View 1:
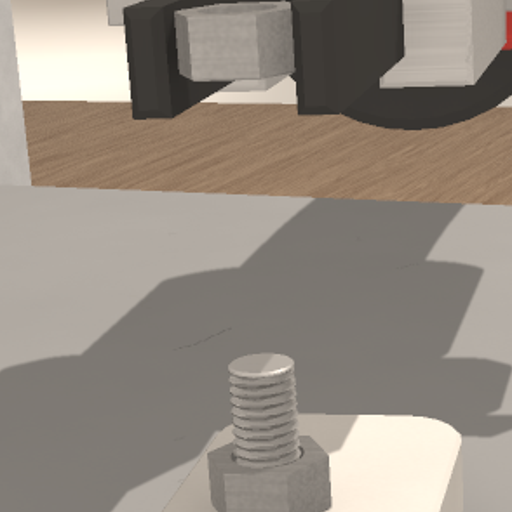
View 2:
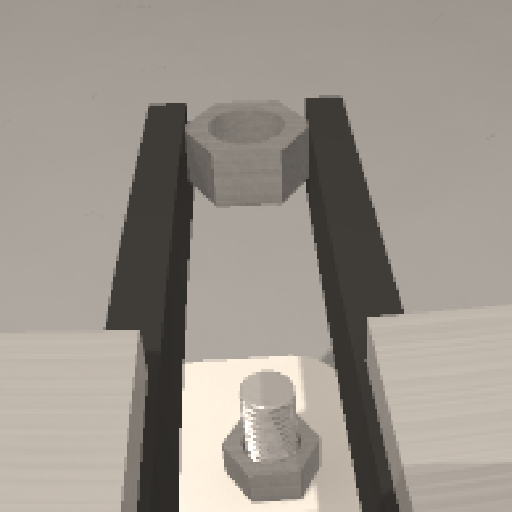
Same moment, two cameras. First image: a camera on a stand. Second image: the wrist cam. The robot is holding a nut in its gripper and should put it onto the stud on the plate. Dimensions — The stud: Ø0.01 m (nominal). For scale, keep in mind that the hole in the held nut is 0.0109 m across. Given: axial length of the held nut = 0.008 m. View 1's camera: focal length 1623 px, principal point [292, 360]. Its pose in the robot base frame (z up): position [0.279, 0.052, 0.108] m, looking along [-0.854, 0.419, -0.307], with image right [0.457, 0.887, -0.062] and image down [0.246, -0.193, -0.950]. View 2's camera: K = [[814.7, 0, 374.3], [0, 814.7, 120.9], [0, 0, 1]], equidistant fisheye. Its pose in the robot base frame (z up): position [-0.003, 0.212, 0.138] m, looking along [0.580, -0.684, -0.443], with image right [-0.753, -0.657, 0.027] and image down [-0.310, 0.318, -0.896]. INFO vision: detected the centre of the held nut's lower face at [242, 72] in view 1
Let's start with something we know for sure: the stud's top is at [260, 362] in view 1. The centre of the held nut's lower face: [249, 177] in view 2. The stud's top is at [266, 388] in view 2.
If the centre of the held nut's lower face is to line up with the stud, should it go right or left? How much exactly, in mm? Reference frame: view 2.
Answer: Right, 1 mm
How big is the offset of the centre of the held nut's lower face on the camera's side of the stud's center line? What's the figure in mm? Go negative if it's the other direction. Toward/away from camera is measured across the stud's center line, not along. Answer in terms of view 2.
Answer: -1
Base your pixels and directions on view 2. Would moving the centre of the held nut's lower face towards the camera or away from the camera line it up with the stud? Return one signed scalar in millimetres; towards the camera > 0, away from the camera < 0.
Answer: 1
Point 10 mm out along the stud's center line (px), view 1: [256, 296]
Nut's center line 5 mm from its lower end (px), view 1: [239, 35]
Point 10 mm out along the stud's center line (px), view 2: [263, 346]
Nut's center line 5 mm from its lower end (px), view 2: [247, 147]
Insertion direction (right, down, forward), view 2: [-0.03, 0.90, 0.44]
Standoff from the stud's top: 42 mm
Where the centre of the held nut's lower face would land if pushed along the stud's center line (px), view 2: [263, 384]
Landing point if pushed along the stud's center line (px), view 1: [262, 365]
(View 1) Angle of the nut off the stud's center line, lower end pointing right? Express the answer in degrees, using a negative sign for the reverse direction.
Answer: 0
